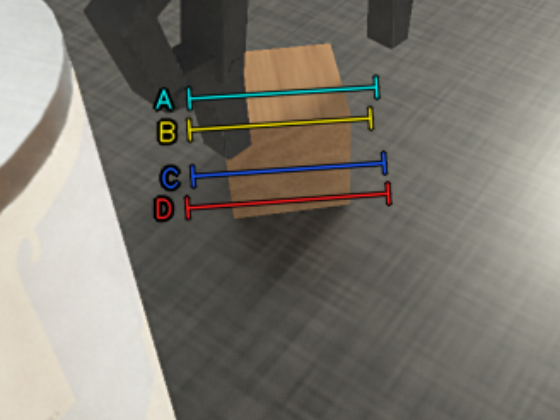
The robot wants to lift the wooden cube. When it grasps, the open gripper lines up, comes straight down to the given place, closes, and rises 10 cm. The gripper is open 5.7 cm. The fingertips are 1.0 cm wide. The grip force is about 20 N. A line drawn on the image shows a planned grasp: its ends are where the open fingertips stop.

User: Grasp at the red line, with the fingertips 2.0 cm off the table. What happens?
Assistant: The fingers miss it, and close on air.
